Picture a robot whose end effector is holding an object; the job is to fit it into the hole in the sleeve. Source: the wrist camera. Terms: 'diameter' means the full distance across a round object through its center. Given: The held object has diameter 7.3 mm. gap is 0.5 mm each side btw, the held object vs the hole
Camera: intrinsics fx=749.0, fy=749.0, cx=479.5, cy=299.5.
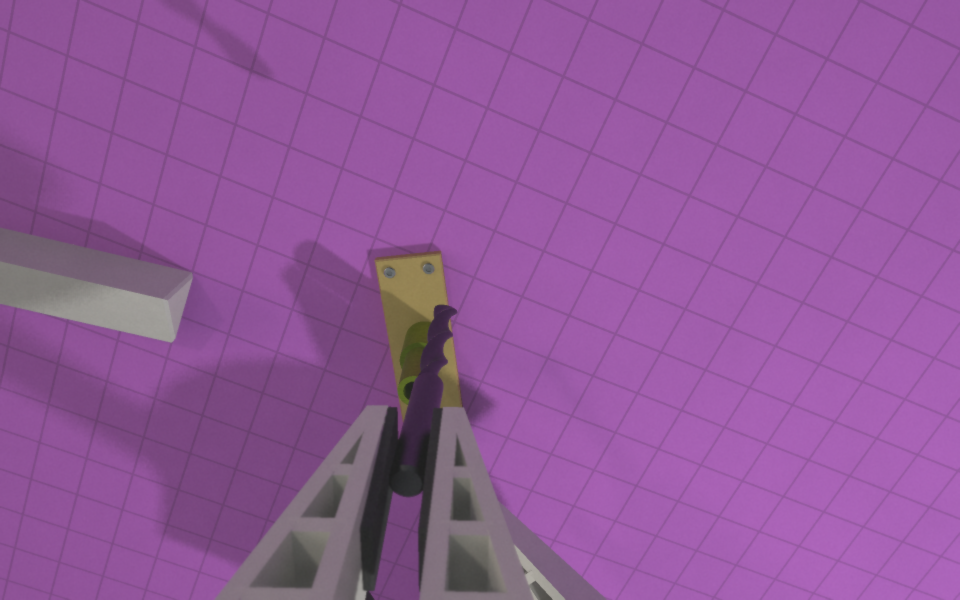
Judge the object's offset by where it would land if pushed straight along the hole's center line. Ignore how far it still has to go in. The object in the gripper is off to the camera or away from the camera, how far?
To the camera, 44.2 mm.
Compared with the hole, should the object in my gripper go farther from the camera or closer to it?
It should go farther from the camera.
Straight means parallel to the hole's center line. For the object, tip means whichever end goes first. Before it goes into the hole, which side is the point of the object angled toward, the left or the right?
It's angled toward the right.
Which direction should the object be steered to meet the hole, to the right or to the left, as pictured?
It should be steered to the left.
